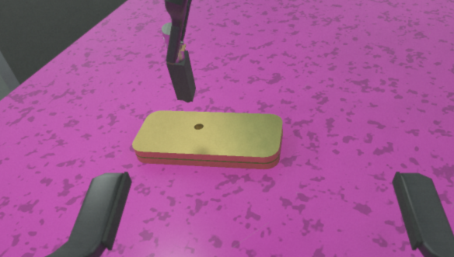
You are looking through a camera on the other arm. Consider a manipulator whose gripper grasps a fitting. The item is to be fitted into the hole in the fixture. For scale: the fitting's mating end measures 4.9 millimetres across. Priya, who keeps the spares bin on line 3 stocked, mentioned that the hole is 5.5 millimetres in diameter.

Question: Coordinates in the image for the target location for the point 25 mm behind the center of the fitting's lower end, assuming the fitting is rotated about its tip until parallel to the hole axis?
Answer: [178, 58]
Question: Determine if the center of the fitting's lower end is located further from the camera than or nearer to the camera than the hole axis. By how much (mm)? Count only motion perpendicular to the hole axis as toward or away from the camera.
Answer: 1 mm further
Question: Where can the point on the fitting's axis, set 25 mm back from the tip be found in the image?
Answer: [180, 71]
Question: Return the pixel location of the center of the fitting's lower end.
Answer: [188, 99]
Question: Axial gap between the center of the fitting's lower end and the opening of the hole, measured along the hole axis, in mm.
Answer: 19 mm
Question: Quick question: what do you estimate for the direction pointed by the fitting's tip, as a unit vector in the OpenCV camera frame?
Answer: [-0.04, 0.43, 0.90]
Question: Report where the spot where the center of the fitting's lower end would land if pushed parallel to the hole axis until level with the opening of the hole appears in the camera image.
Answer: [194, 126]
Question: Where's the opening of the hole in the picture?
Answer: [198, 126]
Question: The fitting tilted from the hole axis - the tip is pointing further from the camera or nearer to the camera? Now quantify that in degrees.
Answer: 22 deg further
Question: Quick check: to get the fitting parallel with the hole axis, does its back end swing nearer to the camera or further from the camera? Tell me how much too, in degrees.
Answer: 22 deg further
